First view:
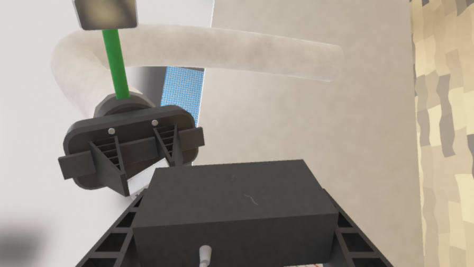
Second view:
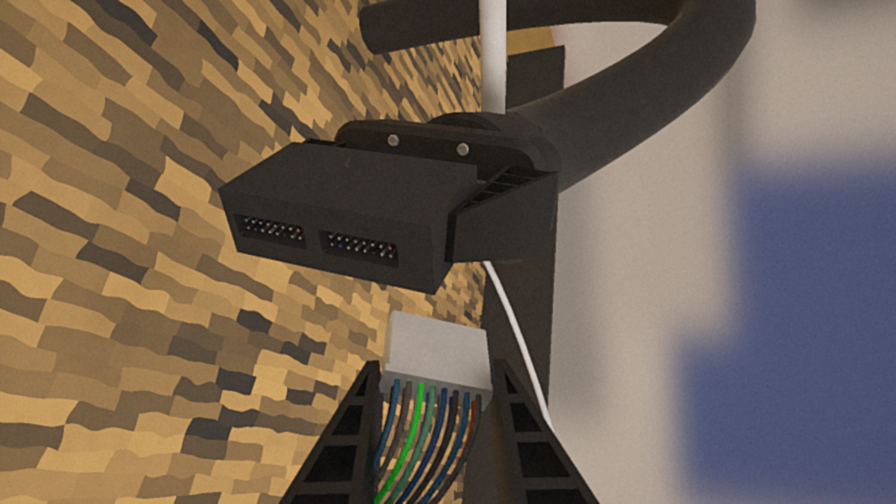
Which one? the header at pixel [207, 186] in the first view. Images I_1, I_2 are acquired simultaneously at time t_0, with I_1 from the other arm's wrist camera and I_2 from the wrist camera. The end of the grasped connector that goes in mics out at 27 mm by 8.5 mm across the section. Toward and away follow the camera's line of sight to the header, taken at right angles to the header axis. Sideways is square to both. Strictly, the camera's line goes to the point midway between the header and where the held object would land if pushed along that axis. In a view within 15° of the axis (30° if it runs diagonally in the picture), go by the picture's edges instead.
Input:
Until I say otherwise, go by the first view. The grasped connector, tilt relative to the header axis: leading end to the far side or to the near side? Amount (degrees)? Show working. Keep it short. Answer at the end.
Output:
Leading end at [154, 187]
20 mm back along its center line: [149, 174]
If it were straight, that would be at [160, 170]
The difference has a component of 4.8 px to the far side
At about 1.3 px/mm, that's 4.8 / 1.3 = 3.7 mm
Its rear end leans asin(3.7 / 20) = 11° that way, so its leading end points to the near side
Answer: Near side, 11 degrees

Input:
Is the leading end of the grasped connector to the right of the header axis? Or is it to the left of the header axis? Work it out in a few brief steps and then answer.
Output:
Leading end at [154, 187], header at [207, 186]
Gap along the axis ≈ 16.8 mm
Pushed straight in, it lands at [148, 205]
Its miss has a component of 54.4 px left
Scale that way ≈ 1.9 px/mm
Offset = 54.4 / 1.9 = 28.6 mm
Answer: Left

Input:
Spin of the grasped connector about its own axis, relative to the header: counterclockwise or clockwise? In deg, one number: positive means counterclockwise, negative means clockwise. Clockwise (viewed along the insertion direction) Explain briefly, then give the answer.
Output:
Across its leading end, its midline runs from [133, 200] to [174, 175]
Matched to the header, that would run from [130, 193] to [176, 181]
So it's rolled about 21° clockwise
Answer: -21

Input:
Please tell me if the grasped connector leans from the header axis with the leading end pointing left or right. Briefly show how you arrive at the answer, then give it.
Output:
Leading end at [154, 187]
20 mm back along its center line: [149, 174]
If it were straight, that would be at [160, 170]
The difference has a component of 10.3 px left
At about 1.55 px/mm, that's 10.3 / 1.55 = 6.6 mm
Its rear end leans asin(6.6 / 20) = 19° that way, so its leading end points right
Answer: Right

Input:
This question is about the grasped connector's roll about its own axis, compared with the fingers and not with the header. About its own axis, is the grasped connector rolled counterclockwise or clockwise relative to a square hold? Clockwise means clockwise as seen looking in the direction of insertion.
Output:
Clockwise

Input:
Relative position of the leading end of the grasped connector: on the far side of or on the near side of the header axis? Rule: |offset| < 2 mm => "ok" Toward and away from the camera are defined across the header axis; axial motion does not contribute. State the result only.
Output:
Far side

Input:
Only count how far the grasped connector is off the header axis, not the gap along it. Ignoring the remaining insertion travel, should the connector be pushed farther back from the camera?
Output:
No.
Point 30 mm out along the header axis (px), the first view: [208, 159]
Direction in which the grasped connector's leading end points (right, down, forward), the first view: [0.44, 0.25, -0.87]
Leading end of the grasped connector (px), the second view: [435, 329]
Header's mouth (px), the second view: [357, 248]
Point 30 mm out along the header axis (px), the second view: [303, 308]
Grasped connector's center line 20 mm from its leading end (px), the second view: [436, 390]
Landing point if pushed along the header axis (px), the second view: [455, 293]
